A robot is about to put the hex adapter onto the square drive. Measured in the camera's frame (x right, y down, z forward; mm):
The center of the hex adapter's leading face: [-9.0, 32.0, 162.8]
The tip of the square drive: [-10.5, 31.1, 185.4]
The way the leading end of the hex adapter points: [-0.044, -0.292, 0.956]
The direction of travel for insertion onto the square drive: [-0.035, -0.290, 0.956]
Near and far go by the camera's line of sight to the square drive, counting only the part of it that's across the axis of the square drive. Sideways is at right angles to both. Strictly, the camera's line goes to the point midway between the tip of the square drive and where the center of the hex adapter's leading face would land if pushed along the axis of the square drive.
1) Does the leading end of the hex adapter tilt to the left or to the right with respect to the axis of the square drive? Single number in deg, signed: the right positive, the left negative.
-1
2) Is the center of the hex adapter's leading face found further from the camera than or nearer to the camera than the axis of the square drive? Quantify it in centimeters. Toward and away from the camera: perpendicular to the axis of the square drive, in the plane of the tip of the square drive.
0.58 cm nearer
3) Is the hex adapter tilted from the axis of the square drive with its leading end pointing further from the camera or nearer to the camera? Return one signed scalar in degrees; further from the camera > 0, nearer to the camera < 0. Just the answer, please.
0
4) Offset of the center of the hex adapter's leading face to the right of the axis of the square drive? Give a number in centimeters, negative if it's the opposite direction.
0.04
